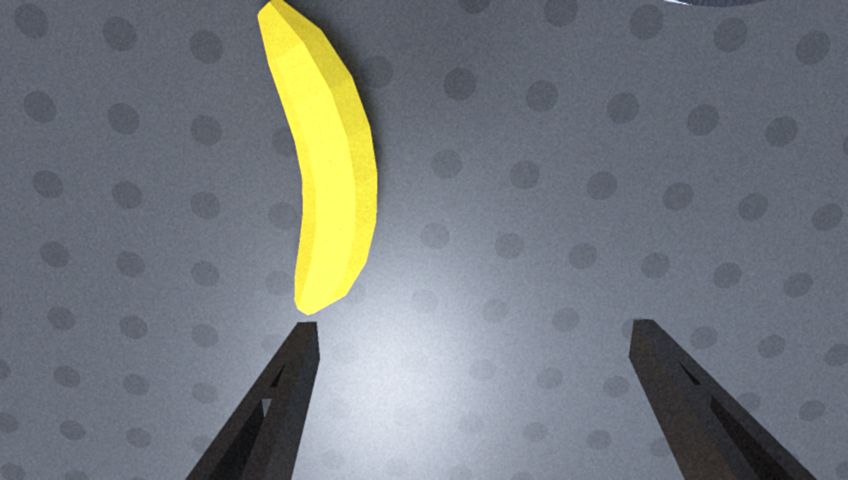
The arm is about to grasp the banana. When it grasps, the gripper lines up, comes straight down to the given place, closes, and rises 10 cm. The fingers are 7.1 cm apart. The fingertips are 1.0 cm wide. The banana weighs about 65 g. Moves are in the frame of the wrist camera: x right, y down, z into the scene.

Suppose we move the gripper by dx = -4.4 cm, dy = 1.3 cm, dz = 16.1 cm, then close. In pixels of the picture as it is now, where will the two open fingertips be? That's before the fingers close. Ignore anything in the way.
[281, 314] and [429, 313]

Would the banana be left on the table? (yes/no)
yes

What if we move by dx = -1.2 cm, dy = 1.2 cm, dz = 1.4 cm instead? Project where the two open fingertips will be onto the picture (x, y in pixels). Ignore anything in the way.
[281, 380] and [565, 378]

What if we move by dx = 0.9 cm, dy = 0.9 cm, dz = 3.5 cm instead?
[369, 354] and [621, 353]
